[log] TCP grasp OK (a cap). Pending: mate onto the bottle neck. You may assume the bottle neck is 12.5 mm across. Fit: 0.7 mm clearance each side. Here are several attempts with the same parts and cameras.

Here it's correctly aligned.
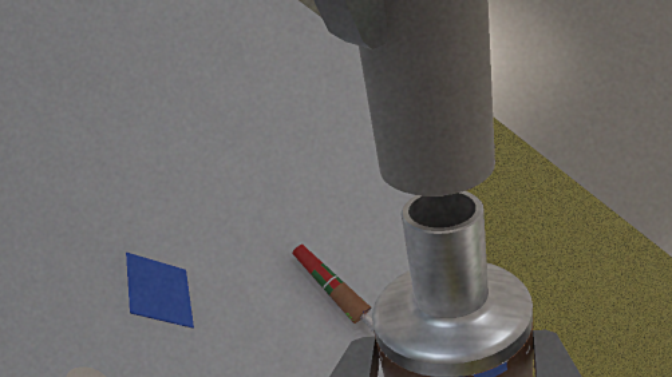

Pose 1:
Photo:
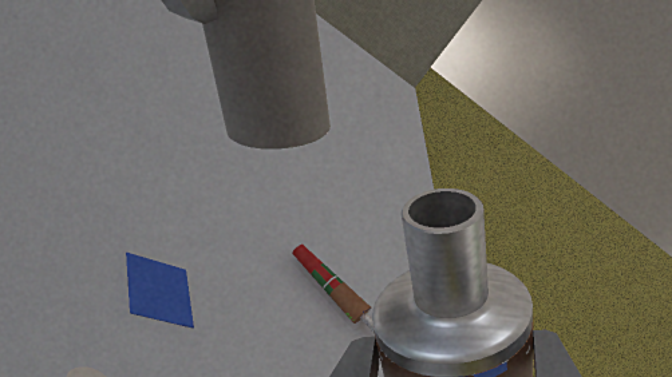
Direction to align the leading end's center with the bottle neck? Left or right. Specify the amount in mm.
right, 22.6 mm

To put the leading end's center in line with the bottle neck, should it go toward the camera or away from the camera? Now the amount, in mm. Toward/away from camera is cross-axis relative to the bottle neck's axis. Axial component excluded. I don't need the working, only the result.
toward, 25.1 mm

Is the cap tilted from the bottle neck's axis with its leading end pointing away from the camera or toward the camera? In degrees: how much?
toward, 4°

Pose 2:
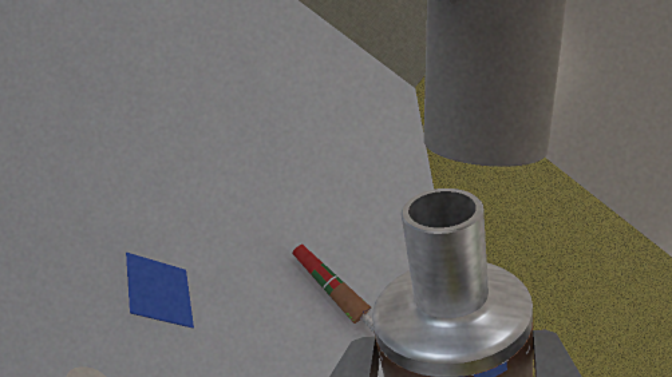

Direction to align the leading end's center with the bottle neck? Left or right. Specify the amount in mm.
left, 6.9 mm

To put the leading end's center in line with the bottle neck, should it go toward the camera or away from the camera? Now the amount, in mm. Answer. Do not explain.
away, 5.9 mm

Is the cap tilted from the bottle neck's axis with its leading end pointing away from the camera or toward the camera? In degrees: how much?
toward, 11°

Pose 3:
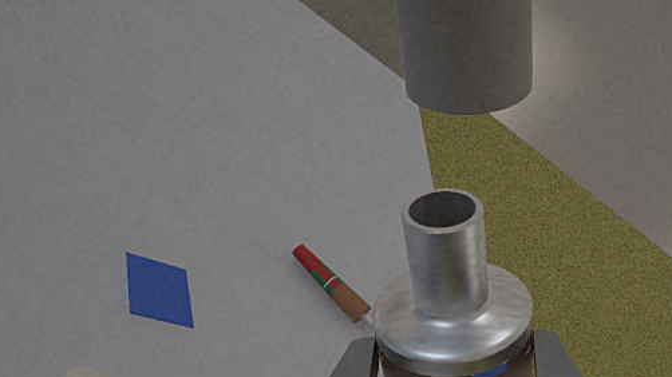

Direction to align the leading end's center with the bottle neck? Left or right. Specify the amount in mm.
left, 5.3 mm

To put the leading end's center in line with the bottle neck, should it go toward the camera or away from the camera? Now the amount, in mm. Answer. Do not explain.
away, 1.7 mm

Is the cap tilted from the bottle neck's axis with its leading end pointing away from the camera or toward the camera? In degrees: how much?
0°

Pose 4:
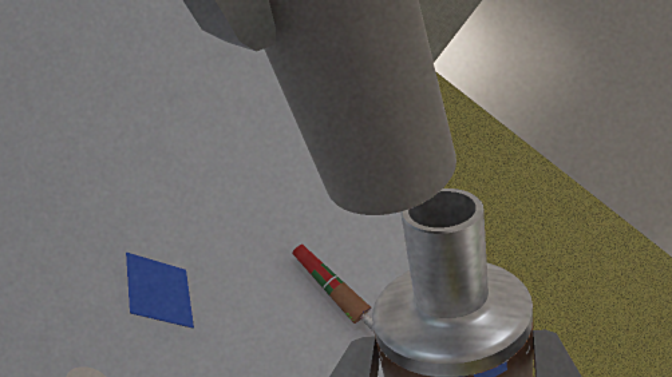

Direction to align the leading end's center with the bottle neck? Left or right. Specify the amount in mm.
right, 6.2 mm

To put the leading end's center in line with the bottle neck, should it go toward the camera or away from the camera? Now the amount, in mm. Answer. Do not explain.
away, 11.7 mm

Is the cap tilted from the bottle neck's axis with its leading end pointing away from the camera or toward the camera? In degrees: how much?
away, 7°

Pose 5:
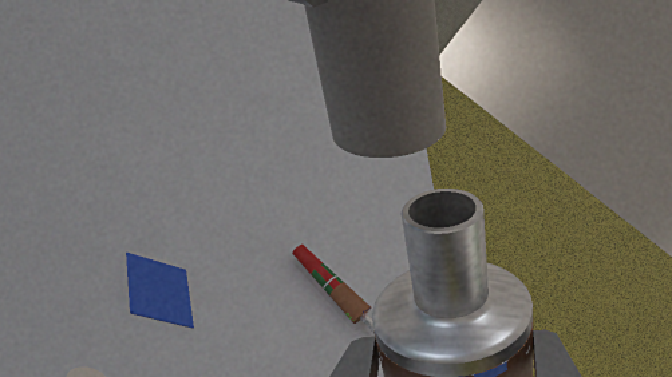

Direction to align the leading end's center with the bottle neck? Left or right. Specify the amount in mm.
right, 6.2 mm

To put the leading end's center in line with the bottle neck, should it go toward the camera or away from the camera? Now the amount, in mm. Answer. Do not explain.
toward, 6.1 mm

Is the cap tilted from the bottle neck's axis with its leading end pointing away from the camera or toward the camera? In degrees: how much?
0°

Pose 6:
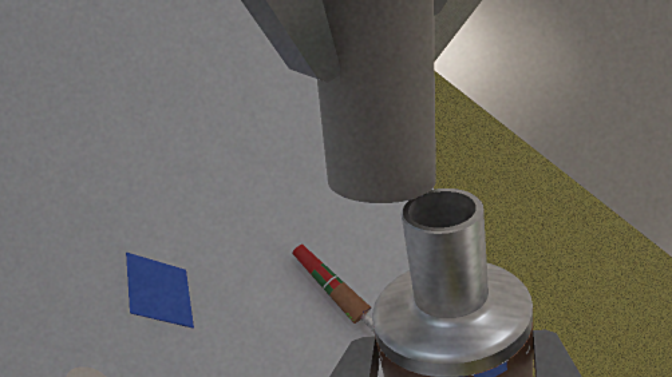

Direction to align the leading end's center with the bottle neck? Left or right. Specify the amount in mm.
right, 8.5 mm

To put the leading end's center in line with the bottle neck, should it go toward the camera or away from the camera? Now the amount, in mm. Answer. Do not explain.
toward, 7.3 mm

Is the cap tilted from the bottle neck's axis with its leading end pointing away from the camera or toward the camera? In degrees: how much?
toward, 7°
